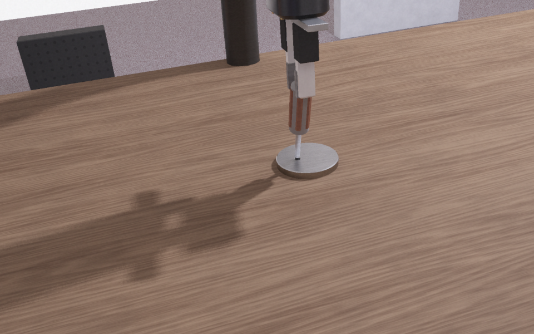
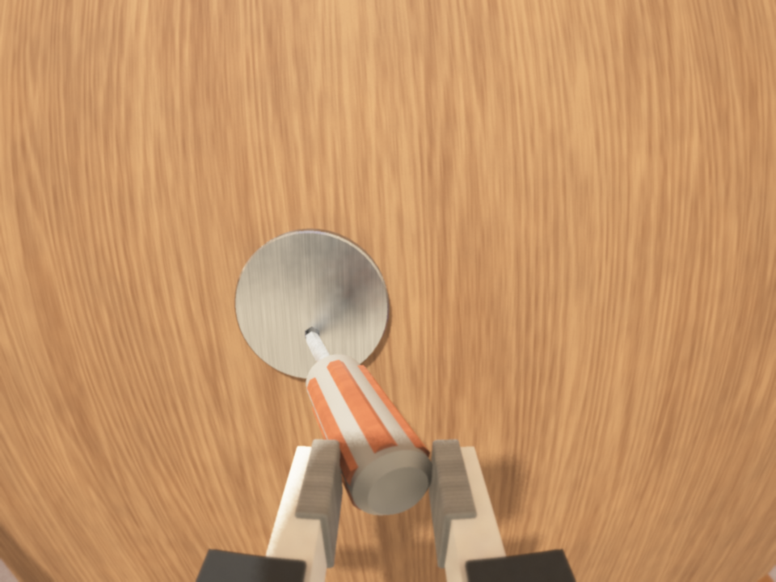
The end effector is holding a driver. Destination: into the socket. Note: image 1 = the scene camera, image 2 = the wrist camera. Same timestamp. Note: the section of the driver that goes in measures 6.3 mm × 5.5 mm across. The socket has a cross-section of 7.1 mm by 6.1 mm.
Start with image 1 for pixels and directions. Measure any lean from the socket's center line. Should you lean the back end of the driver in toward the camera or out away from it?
away

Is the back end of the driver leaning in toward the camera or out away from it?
toward

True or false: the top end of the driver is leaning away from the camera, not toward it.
False

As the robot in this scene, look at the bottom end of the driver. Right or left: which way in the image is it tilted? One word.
left

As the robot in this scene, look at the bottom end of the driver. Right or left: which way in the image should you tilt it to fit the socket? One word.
right

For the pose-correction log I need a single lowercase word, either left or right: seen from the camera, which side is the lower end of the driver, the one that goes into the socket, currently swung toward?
left
